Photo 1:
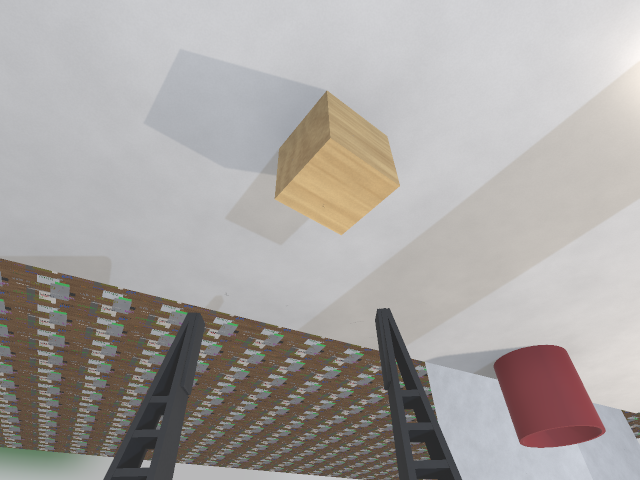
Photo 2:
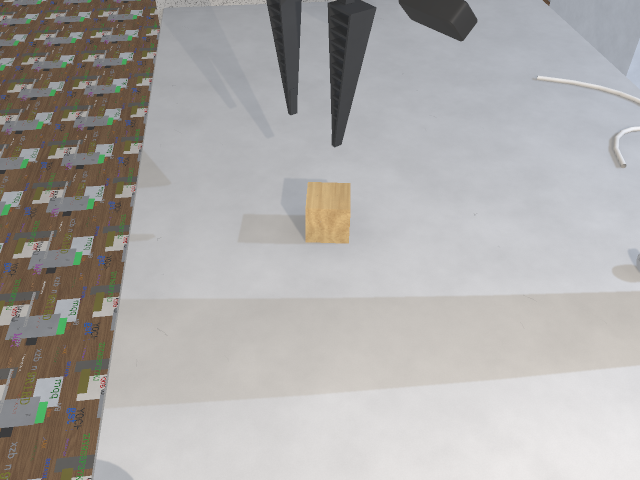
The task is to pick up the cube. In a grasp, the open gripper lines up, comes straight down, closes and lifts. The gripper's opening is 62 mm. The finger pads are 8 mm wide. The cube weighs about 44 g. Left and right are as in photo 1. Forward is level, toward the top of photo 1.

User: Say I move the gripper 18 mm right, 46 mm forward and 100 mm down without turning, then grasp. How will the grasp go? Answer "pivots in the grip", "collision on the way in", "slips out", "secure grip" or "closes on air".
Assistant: closes on air

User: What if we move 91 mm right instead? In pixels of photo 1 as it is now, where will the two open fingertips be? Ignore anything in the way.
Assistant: (455, 312) and (625, 308)

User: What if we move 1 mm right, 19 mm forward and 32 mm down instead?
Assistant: (210, 217) and (374, 214)

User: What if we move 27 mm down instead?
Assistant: (215, 259) and (367, 256)
